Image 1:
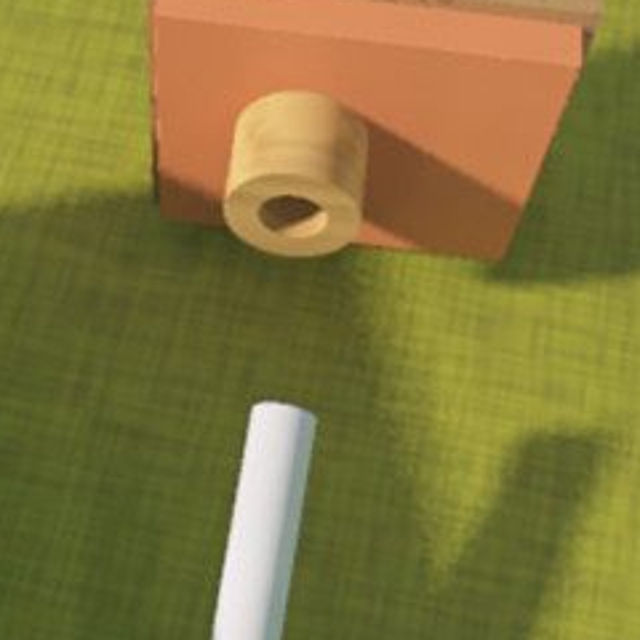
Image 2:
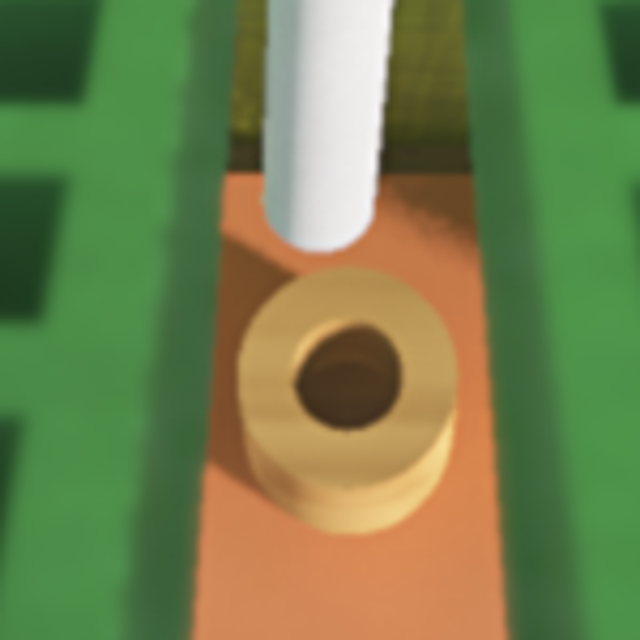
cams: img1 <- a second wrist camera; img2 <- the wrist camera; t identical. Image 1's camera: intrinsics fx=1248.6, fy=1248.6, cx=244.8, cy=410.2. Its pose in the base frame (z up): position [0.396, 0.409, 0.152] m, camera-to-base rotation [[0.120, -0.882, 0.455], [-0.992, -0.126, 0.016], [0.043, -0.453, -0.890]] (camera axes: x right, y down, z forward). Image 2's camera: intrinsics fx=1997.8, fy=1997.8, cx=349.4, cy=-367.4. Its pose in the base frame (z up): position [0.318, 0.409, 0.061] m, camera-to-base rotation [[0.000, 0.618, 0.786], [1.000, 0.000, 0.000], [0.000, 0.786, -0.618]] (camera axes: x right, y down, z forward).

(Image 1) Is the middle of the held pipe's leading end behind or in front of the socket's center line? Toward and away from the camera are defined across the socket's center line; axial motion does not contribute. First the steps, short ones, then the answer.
Image 1: tip at (284, 414), socket at (292, 216)
Image 2: tip at (317, 202), socket at (347, 374)
Let g be the gap along the axis, d the offset away from image 1's camera, and s the offset to the right in image 1
s ≈ 2.4 mm
In image 1 it looks 27.2 mm out along the axis: 0.81 g + 0.59 d = 27.2
In image 2 it looks 13.2 mm out along the axis: 0.31 g + 0.95 d - 0.01 s = 13.2
Solving: g = 30.7 mm, d = 3.9 mm
So: behind
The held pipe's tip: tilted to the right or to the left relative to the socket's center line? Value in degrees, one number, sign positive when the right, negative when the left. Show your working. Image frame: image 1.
Tip at (284, 414)
20 mm back along its center line: (260, 554)
If it were straight, that would be at (268, 547)
The difference has a component of 6.9 px to the left
At about 7.47 px/mm, that's 6.9 / 7.47 = 0.9 mm
Its back end leans asin(0.9 / 20) = 3° that way, so its tip points to the right
So: 3
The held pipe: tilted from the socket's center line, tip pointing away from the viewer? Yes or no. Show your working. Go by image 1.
If it were straight, the held pipe would be seen about 63° from end-on
It's seen about 74° from end-on
Its back end leans 74 - 63 = 11° away from the viewer, so its tip points toward the viewer
So: no
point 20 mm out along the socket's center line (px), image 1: (277, 331)
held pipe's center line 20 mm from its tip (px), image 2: (326, 50)
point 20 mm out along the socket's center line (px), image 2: (347, 297)
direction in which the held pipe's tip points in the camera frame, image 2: [-0.04, 0.76, 0.65]
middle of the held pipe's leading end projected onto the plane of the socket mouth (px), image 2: (321, 331)
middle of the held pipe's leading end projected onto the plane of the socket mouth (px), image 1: (306, 234)
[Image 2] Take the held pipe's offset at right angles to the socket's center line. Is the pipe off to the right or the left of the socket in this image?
The left
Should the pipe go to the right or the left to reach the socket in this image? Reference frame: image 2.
The right
